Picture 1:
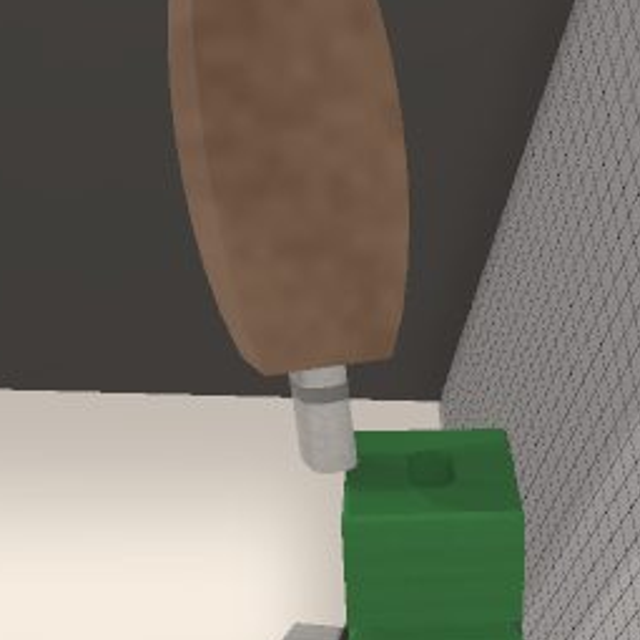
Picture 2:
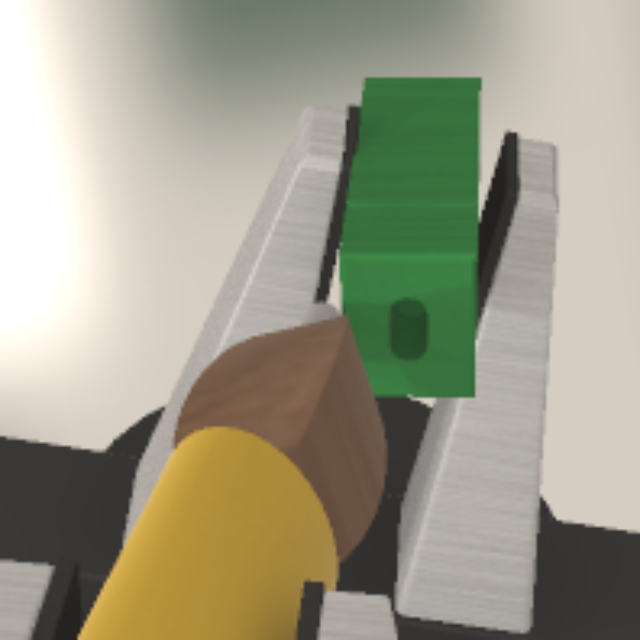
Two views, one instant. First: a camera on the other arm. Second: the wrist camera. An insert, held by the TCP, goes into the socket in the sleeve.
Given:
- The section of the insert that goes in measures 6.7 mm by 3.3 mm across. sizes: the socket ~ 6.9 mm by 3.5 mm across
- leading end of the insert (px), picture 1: (329, 462)
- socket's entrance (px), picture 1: (430, 468)
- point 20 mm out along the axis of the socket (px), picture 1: (424, 189)
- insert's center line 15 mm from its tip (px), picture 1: (300, 249)
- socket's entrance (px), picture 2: (408, 329)
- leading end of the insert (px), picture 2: (329, 333)
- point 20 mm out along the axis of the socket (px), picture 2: (398, 463)
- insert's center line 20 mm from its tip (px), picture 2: (289, 436)
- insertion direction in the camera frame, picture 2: [0.08, -0.61, 0.78]
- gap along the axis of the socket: 0.7 mm
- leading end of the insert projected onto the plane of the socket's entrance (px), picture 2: (330, 329)
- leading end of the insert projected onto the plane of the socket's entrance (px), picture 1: (329, 471)

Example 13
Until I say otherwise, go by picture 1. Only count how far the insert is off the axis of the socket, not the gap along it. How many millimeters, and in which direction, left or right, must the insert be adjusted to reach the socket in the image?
7.3 mm, right

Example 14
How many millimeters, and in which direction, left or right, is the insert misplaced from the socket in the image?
7.3 mm, left

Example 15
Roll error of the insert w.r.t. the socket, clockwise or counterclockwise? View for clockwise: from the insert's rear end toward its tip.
counterclockwise

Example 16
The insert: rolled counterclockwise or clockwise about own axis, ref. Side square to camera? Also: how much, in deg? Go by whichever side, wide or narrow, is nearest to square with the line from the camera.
counterclockwise, 11.6°

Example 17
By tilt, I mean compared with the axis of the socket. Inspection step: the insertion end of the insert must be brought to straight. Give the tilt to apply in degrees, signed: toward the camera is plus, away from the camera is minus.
-9.0°

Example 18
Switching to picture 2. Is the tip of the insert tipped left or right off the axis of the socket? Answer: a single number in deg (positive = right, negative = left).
5.6

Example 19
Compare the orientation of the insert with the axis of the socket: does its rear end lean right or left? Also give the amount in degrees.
left, 5.6°
